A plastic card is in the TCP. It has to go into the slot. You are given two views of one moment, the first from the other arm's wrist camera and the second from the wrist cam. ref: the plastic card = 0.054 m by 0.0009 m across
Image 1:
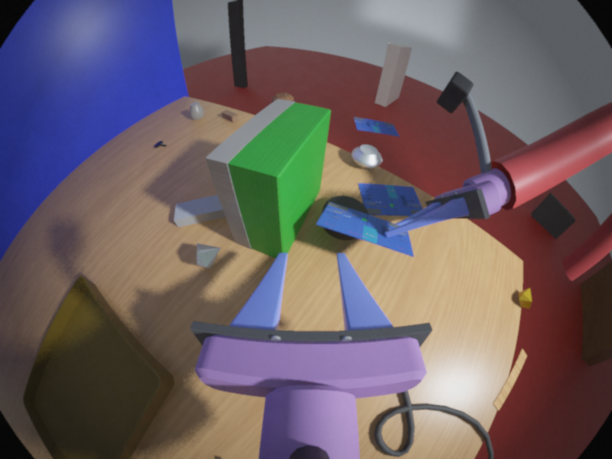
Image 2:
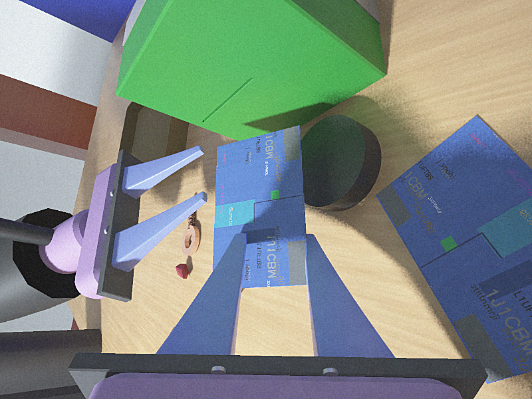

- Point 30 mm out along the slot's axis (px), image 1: (332, 209)

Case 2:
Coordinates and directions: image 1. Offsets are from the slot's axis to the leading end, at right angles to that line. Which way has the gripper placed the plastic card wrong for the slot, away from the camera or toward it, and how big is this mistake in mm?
Away from the camera, 18.8 mm.

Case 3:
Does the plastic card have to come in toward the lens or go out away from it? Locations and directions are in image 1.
in

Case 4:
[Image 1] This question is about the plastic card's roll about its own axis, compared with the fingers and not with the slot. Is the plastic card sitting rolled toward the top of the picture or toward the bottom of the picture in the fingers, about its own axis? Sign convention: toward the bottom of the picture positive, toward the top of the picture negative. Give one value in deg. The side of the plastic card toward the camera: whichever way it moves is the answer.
23.8
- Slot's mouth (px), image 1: (299, 199)

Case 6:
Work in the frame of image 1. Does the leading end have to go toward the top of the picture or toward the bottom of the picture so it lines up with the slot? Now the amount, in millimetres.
Up, 4.1 mm

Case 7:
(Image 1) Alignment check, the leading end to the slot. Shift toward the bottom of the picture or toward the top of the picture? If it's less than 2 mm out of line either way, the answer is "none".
Up
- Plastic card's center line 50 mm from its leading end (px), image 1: (375, 228)
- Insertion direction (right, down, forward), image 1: [-0.93, -0.33, 0.17]
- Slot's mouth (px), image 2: (224, 102)
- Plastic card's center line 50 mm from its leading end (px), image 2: (256, 218)
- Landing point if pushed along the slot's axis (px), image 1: (302, 204)
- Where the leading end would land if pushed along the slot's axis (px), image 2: (256, 106)
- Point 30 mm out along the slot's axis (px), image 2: (223, 147)
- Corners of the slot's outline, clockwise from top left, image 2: (202, 121), (249, 78), (251, 79), (204, 121)
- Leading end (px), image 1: (323, 211)
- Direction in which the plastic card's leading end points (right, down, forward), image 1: [-0.94, -0.31, 0.16]

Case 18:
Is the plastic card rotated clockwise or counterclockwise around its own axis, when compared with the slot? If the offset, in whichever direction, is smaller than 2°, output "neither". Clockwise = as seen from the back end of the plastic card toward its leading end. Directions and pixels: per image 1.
Clockwise

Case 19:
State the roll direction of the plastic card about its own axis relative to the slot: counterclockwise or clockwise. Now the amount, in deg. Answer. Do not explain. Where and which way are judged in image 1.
Clockwise, 25.7°
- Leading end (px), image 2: (256, 136)

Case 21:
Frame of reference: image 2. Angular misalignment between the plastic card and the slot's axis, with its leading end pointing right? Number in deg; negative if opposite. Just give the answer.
-0.6

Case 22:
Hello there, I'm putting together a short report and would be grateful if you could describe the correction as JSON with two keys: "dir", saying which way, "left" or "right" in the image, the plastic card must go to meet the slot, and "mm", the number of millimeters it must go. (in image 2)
{"dir": "left", "mm": 19.1}
